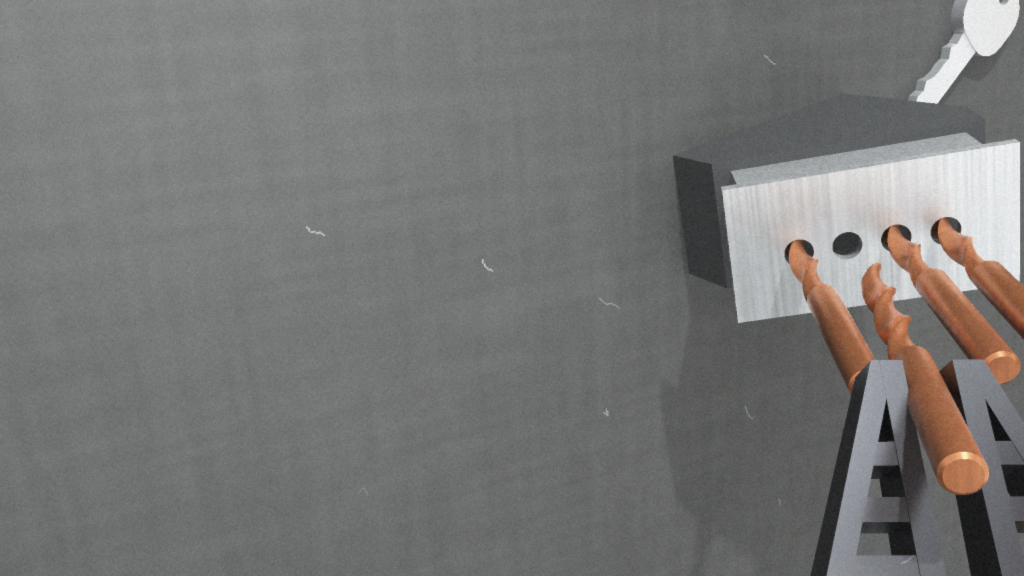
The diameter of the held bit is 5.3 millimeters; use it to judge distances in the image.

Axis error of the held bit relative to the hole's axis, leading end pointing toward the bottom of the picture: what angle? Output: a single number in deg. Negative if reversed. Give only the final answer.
4

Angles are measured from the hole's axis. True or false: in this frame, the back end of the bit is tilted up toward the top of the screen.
True

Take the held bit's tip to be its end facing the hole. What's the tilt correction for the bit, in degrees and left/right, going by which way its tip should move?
7° left

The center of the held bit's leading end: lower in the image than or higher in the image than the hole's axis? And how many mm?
0.4 mm higher

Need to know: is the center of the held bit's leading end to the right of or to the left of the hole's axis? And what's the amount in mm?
0.5 mm right

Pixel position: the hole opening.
(847, 245)

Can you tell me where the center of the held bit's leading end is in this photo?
(871, 275)

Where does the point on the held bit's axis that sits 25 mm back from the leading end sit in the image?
(895, 328)

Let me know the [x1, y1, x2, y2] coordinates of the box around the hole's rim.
[832, 232, 862, 259]

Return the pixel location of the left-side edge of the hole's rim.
(832, 245)

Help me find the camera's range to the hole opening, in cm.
19.0 cm

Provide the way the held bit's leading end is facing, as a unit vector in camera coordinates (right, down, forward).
[0.20, -0.33, 0.92]

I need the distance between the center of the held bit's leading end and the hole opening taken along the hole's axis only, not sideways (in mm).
15.1

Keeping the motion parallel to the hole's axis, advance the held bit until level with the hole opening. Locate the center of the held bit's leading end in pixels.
(850, 243)

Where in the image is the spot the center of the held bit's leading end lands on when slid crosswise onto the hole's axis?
(867, 277)

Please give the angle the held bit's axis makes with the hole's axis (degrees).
8
